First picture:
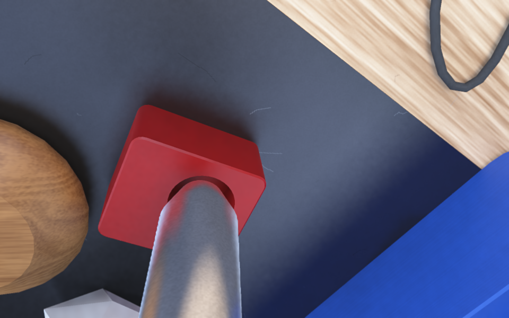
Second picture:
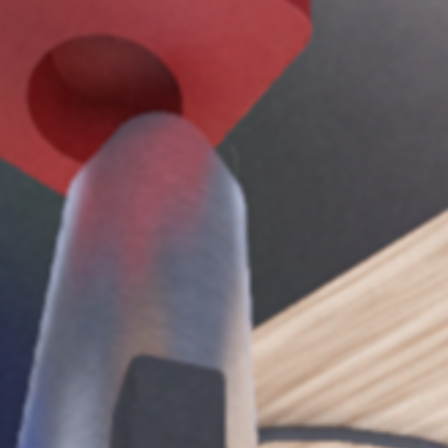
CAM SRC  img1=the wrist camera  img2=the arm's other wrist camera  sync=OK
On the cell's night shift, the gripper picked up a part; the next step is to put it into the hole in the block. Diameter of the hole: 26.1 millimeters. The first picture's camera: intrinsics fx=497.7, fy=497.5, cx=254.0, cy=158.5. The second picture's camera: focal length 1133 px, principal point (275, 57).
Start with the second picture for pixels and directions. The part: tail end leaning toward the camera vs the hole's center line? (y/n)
yes
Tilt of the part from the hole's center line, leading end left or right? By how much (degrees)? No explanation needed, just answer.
left, 4°
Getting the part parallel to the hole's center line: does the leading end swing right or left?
right
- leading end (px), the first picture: (200, 200)
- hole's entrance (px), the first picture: (201, 204)
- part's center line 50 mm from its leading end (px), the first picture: (192, 299)
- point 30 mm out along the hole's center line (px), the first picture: (202, 256)
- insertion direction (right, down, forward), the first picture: [-0.11, -0.51, 0.85]
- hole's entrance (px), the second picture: (104, 103)
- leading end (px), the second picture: (159, 158)
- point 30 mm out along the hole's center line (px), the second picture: (72, 214)
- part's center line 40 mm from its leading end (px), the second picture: (147, 328)
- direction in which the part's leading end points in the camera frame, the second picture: [-0.05, -0.45, 0.89]
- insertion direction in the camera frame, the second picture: [0.02, -0.49, 0.87]
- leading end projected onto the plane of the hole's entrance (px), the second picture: (167, 116)
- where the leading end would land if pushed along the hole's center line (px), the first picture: (200, 181)
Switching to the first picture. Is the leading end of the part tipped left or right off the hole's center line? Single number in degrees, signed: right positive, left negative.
3
